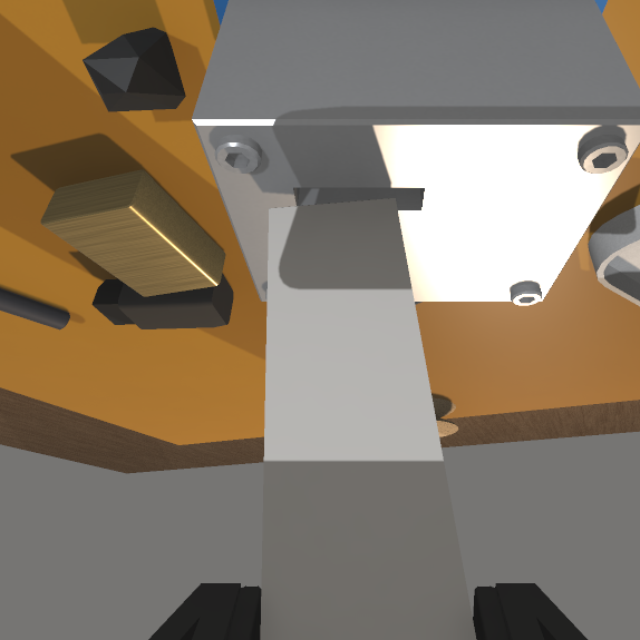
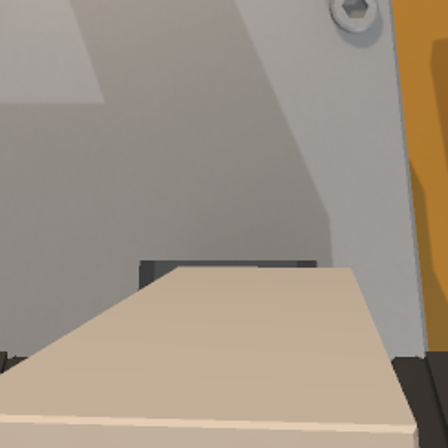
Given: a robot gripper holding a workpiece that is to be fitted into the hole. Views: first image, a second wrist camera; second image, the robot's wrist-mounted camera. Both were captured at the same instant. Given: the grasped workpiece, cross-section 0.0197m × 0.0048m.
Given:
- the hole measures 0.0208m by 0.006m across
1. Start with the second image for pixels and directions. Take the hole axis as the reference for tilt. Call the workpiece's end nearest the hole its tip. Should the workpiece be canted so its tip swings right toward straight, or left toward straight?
Left
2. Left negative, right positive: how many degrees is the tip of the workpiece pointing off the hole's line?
6°
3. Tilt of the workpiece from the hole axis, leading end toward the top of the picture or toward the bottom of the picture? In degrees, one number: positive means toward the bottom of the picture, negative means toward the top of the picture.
-1
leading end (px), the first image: (333, 211)
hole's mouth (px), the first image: (359, 199)
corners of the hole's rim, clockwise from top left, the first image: (293, 187), (425, 187), (421, 210), (297, 210)
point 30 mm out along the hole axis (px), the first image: (356, 386)
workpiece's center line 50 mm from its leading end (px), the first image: (366, 612)
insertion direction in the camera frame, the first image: [0.00, -0.80, 0.60]
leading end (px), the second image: (264, 292)
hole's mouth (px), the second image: (228, 291)
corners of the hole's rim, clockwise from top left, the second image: (139, 260), (316, 260), (319, 322), (137, 322)
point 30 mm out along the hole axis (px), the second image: (233, 325)
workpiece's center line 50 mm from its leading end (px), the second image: (218, 390)
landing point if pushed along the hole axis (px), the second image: (263, 290)
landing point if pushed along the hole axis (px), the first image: (334, 199)
